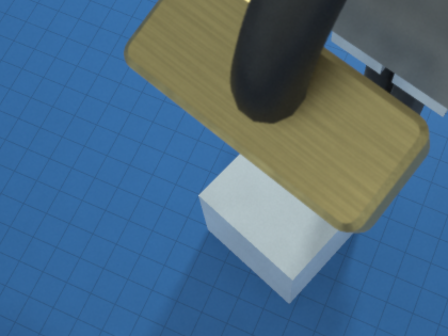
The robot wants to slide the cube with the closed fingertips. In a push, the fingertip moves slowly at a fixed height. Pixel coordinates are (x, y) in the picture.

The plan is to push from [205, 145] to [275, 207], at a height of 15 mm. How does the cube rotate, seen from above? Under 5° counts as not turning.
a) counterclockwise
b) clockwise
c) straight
c
